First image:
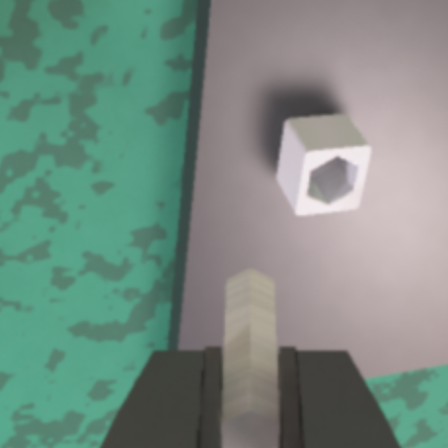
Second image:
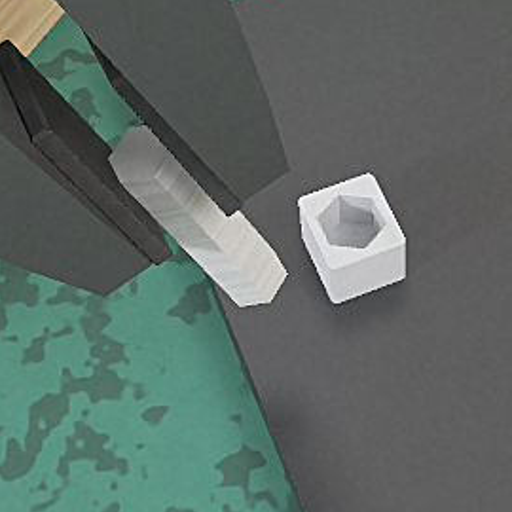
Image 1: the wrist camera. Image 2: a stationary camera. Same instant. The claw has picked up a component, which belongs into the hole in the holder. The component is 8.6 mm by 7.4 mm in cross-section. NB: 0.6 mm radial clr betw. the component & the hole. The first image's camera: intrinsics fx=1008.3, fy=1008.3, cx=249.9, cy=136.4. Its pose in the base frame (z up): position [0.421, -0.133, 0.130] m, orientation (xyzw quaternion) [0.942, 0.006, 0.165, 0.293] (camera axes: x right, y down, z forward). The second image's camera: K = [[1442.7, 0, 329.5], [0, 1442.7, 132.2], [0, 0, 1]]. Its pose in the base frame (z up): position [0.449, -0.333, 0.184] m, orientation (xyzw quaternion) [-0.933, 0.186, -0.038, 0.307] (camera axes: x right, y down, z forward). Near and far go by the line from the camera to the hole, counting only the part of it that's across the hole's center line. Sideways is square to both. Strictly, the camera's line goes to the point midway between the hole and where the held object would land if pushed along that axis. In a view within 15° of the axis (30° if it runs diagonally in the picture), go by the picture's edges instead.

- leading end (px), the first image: [250, 291]
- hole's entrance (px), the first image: [333, 181]
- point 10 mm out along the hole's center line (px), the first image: [356, 218]
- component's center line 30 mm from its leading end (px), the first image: [250, 427]
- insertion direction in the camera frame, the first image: [-0.31, -0.55, 0.77]
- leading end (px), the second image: [257, 278]
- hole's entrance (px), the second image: [351, 220]
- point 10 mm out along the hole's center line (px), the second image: [348, 181]
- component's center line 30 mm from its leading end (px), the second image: [147, 158]
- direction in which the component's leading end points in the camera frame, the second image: [0.38, 0.53, 0.76]
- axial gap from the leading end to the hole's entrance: 11.9 mm
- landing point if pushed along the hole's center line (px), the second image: [264, 322]
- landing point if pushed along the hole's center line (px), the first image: [228, 242]
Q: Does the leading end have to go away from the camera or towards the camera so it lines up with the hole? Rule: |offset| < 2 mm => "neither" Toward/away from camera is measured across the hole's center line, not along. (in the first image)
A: neither
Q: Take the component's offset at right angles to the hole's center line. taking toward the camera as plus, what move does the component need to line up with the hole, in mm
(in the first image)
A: +1.0 mm
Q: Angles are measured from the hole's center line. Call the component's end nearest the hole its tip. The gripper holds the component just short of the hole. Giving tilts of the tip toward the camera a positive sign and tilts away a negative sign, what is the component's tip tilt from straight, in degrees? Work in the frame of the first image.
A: -15°
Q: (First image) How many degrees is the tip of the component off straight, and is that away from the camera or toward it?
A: 15°, away from the camera
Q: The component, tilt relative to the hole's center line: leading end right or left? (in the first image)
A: right
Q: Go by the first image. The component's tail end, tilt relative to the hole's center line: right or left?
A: left
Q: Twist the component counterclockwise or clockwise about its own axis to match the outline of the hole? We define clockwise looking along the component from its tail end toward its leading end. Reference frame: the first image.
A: clockwise
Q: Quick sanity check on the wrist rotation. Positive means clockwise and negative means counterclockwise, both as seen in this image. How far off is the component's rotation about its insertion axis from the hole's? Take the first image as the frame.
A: -5°
